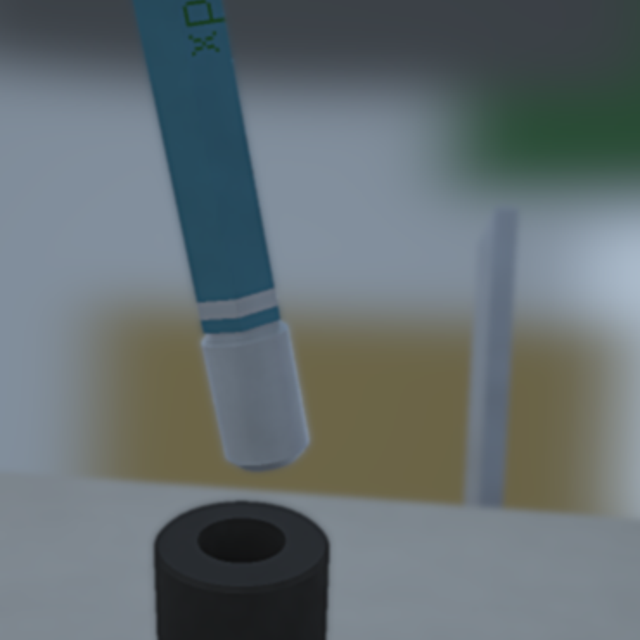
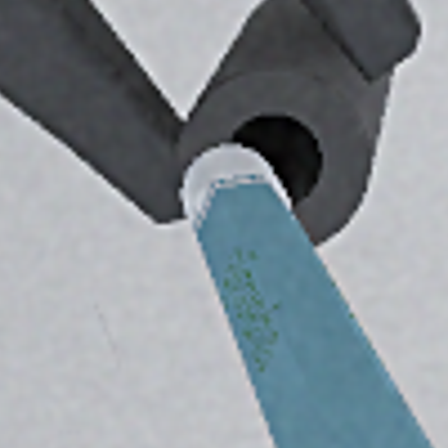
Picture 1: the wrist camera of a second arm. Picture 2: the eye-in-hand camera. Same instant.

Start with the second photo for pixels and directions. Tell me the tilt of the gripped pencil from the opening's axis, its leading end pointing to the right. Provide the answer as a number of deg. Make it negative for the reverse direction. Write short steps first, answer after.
Leading end at (228,189)
50 mm back along its center line: (310,359)
If it were straight, that would be at (124,411)
The difference has a component of 183.9 px to the right
At about 18.55 px/mm, that's 183.9 / 18.55 = 9.9 mm
Its tail end leans asin(9.9 / 50) = 11° that way, so its leading end points to the left
Answer: -11

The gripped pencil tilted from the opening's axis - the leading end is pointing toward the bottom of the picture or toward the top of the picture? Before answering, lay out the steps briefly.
Leading end at (228,189)
50 mm back along its center line: (310,359)
If it were straight, that would be at (124,411)
The difference has a component of 47.2 px toward the top of the picture
At about 18.09 px/mm, that's 47.2 / 18.09 = 2.6 mm
Its tail end leans asin(2.6 / 50) = 3° that way, so its leading end points toward the bottom of the picture
Answer: down
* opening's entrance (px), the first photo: (241,539)
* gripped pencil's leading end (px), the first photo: (269,459)
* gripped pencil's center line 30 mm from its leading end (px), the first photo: (193,78)
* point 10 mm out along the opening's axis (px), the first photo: (241,432)
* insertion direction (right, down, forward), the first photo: [0.00, 0.94, 0.35]
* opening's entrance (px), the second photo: (273,161)
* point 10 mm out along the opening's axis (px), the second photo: (260,192)
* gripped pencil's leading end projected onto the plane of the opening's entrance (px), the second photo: (240,164)
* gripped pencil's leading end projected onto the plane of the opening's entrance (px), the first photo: (268,547)

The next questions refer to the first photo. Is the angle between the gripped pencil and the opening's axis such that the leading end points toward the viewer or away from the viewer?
toward

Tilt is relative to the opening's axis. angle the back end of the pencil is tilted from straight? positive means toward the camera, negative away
-4°
